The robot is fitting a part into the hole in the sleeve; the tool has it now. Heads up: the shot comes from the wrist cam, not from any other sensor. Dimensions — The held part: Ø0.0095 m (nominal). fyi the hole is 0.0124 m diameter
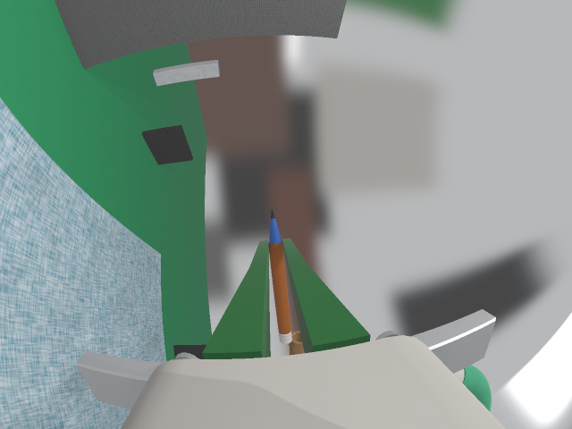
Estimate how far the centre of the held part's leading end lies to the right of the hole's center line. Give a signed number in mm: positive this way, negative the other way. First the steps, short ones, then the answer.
Leading end at (286, 341), hole at (300, 336)
Gap along the axis ≈ 1.8 mm
Pushed straight in, it lands at (286, 343)
Its miss has a component of 14.6 px to the left
Scale that way ≈ 1.29 px/mm
Offset = 14.6 / 1.29 = 11.3 mm
Final answer: -11.3
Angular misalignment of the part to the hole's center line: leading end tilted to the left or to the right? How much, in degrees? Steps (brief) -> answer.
Leading end at (286, 341)
50 mm back along its center line: (279, 282)
If it were straight, that would be at (286, 284)
The difference has a component of 7.0 px to the left
At about 1.47 px/mm, that's 7.0 / 1.47 = 4.8 mm
Its rear end leans asin(4.8 / 50) = 6° that way, so its leading end points to the right
Final answer: right, 6 deg
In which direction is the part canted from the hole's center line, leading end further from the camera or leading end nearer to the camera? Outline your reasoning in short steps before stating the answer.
If it were straight, the part would be seen about 50° from end-on
It's seen about 54° from end-on
Its rear end leans 54 - 50 = 4° further from the camera, so its leading end points nearer to the camera
Final answer: nearer
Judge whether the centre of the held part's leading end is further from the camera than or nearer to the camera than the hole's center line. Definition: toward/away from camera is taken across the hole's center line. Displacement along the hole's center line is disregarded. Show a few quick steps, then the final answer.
Leading end at (286, 341), hole at (300, 336)
Gap along the axis ≈ 1.8 mm
Pushed straight in, it lands at (286, 343)
Its miss has a component of 6.7 px nearer to the camera
Scale that way ≈ 0.79 px/mm
Offset = 6.7 / 0.79 = 8.5 mm
Final answer: nearer
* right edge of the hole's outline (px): (308, 336)
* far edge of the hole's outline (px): (300, 332)
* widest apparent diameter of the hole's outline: 16 px
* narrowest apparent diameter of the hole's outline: 9 px
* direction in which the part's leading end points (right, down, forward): [0.09, 0.99, 0.11]
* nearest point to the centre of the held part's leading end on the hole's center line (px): (300, 335)
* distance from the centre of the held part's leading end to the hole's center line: 14.2 mm
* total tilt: 7 deg
